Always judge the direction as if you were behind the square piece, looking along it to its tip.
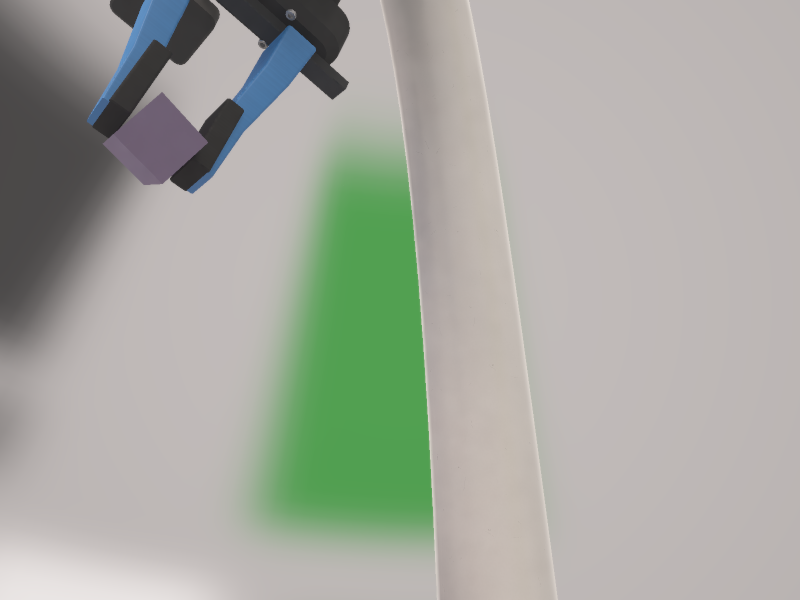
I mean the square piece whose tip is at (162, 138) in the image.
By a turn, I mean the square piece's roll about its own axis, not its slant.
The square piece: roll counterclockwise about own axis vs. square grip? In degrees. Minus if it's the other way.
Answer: +12
